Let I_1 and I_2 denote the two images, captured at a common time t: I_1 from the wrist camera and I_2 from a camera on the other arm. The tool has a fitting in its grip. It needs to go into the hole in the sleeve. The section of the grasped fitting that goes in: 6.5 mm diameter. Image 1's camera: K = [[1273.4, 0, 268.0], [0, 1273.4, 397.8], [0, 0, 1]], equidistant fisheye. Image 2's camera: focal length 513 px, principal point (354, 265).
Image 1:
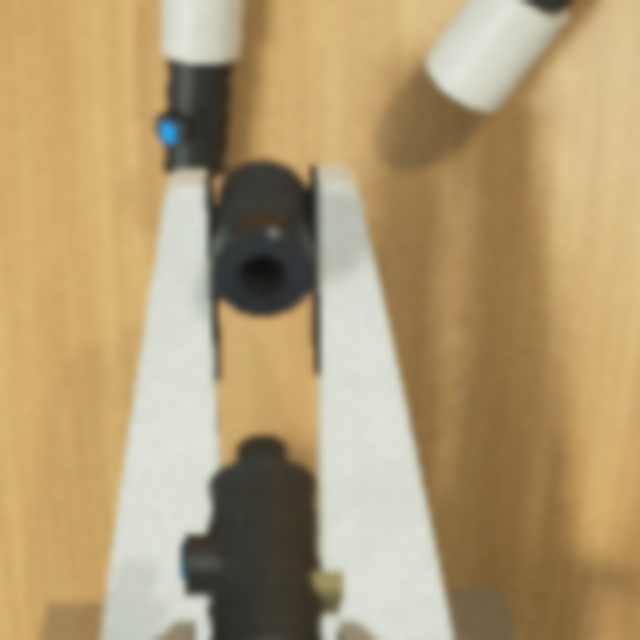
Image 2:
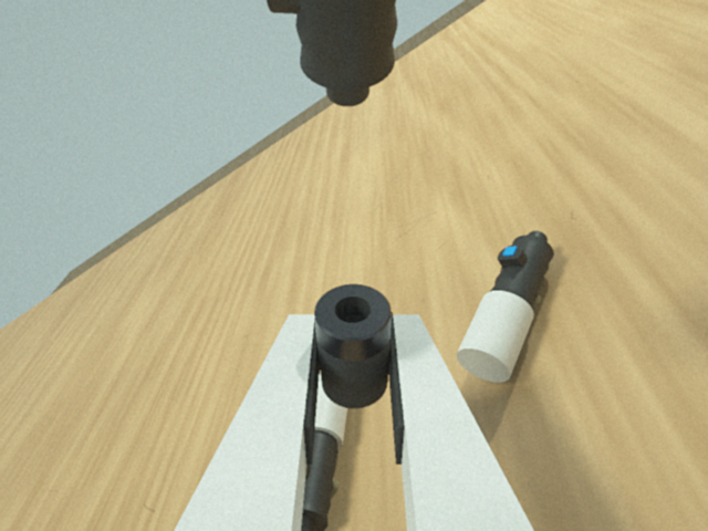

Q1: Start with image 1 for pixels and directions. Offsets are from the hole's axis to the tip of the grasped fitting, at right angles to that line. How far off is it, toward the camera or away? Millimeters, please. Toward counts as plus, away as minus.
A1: +3 mm
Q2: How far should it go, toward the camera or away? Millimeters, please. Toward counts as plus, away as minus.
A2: -3 mm
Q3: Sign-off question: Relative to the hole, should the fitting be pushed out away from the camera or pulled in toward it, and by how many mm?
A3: Out away from the camera, 3 mm
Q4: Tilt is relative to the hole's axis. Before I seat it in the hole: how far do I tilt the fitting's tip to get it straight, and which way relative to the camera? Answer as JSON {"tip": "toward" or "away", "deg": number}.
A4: {"tip": "away", "deg": 16}
